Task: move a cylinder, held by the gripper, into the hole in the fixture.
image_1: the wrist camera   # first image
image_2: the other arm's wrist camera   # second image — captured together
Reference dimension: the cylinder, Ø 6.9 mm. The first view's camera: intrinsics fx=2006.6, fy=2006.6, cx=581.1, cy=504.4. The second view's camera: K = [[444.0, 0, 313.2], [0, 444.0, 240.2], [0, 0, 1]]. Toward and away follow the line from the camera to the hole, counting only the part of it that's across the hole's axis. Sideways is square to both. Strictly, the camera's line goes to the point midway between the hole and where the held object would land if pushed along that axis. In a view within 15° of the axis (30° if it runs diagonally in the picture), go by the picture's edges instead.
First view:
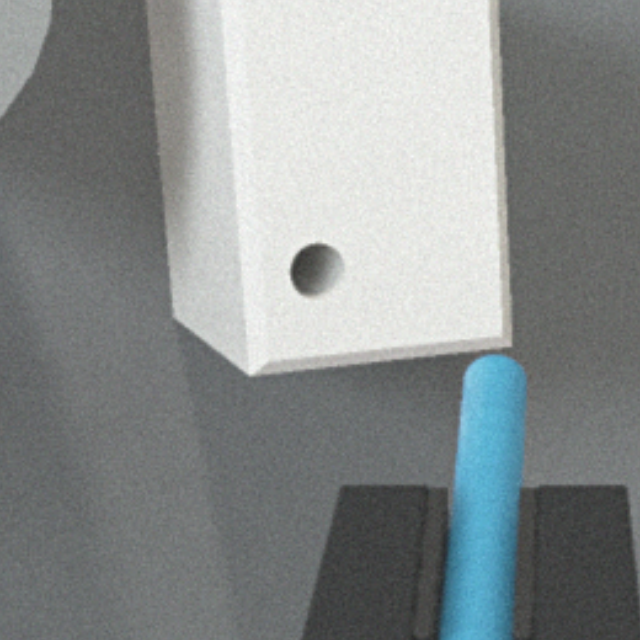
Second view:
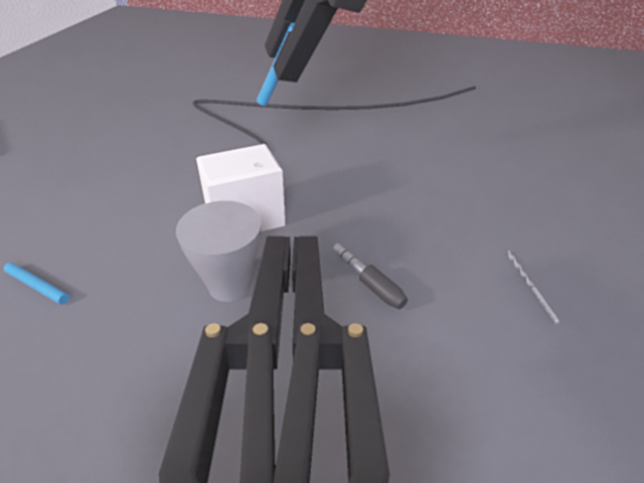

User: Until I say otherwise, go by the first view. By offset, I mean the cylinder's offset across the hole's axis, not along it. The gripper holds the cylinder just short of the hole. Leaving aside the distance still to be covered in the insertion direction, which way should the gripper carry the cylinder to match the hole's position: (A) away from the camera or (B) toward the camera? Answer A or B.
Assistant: B

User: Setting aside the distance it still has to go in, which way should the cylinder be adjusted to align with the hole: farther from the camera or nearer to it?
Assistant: Nearer

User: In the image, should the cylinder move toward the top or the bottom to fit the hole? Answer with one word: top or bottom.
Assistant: top

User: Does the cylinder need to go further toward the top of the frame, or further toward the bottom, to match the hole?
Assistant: Further toward the top

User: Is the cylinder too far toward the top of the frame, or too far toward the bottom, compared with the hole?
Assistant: Too far toward the bottom

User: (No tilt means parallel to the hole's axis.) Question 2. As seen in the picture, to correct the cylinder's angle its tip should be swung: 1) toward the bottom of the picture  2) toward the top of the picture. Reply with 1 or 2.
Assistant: 1

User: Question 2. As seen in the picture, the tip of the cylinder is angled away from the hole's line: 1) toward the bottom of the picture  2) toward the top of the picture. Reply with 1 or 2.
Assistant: 2

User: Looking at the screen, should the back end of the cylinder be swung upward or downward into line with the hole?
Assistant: upward

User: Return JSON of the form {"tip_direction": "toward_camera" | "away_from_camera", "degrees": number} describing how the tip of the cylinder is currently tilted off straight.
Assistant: {"tip_direction": "away_from_camera", "degrees": 10}

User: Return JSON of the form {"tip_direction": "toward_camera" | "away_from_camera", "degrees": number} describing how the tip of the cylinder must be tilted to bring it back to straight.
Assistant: {"tip_direction": "toward_camera", "degrees": 10}
